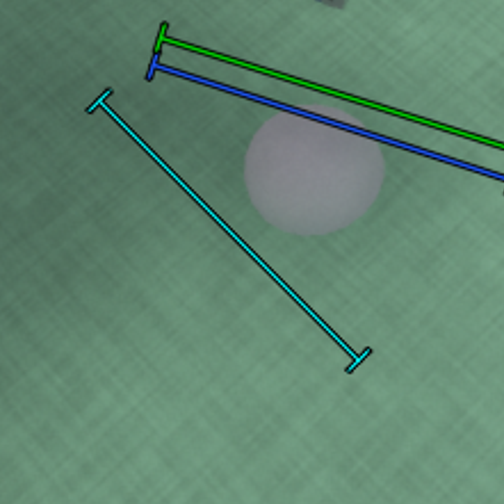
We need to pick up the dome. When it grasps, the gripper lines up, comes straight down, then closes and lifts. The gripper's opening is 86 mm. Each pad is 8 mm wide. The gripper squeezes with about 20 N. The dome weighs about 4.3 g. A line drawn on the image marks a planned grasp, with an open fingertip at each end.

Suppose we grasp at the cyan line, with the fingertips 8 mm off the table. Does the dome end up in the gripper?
No.
